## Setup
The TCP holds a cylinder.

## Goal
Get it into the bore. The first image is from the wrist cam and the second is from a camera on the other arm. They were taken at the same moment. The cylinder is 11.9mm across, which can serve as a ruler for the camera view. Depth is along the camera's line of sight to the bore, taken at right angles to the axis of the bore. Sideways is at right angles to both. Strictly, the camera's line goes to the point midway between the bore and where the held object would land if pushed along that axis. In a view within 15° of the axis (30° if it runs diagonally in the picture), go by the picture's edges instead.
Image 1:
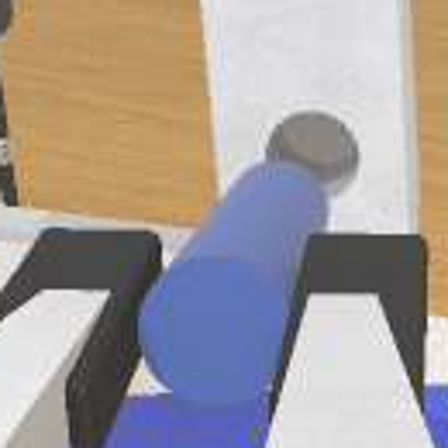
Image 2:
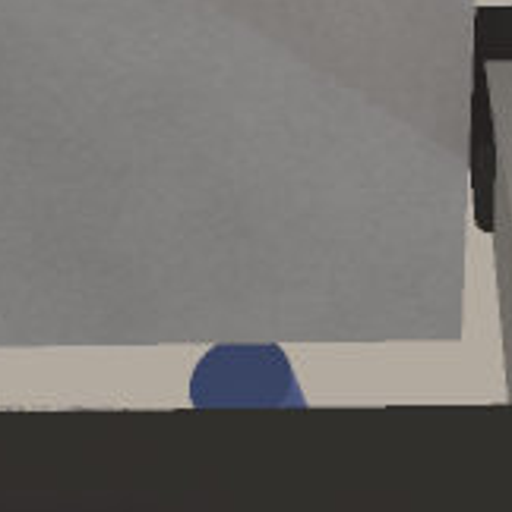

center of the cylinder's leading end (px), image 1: [277, 210]
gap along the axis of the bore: 2.53 cm
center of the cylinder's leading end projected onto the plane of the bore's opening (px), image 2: [216, 252]
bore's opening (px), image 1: [312, 157]
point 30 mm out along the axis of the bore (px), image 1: [290, 223]
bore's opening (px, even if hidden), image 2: [215, 236]
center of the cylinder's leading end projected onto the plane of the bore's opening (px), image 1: [297, 156]
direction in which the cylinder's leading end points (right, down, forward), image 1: [-0.03, -0.21, 0.98]
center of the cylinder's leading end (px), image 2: [240, 380]
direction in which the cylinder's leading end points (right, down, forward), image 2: [-0.12, -0.64, -0.76]
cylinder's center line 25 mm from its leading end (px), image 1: [258, 248]
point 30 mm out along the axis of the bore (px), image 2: [243, 386]
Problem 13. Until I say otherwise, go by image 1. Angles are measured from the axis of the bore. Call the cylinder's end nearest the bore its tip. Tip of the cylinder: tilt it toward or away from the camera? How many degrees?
Toward, 8°
